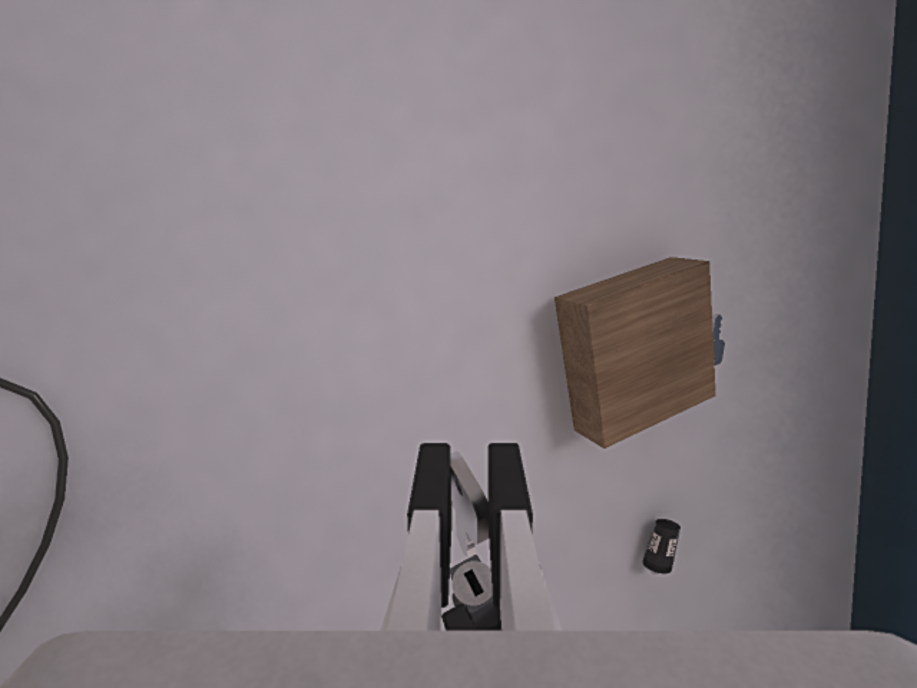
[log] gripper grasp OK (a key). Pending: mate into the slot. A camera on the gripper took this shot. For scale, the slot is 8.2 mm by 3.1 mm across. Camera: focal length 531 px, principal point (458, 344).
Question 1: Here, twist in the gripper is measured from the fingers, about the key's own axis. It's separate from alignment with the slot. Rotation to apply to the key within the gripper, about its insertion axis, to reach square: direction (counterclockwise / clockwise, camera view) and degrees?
clockwise, 27°
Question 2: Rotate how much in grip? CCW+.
-27°
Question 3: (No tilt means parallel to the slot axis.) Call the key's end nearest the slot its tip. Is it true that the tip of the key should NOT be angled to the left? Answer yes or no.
yes
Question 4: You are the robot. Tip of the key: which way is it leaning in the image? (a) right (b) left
b
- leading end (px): (466, 549)
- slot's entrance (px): (473, 582)
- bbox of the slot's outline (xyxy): [463, 568, 484, 597]
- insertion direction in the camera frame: [0.10, 0.73, 0.68]
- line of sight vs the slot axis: 23 degrees
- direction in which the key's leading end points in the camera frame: [0.02, 0.73, 0.69]
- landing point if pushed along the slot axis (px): (473, 582)
